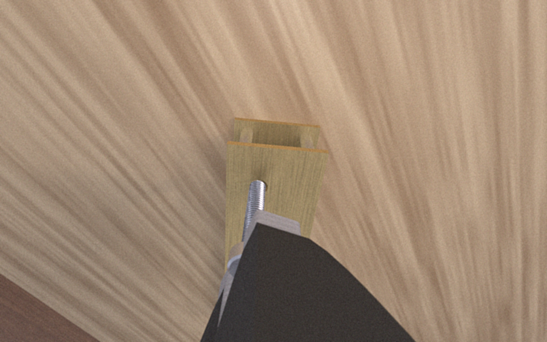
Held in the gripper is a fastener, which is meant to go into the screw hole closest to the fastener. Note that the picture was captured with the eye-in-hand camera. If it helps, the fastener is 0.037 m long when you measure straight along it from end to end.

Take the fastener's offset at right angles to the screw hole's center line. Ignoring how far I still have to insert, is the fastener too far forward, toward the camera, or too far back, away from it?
It's too far forward.
